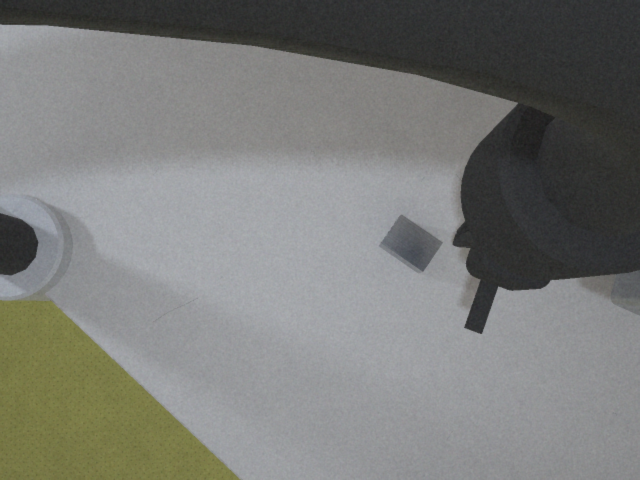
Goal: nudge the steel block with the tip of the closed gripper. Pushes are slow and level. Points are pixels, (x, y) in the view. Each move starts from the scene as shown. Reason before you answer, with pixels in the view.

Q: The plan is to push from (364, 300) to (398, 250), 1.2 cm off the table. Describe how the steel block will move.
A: Center of mass: (409, 244)
Looking along the push, its line passes 0.5 cm left of the center of mass.
Pushing on the left turns it clockwise.
Answer: It slides, and turns clockwise by about 15° (seen from above).

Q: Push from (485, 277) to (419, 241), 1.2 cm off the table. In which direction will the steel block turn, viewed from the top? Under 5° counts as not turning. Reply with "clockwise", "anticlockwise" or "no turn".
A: Center of mass: (409, 244)
Looking along the push, its line passes 0.7 cm right of the center of mass.
Pushing on the right turns it counterclockwise.
Answer: anticlockwise
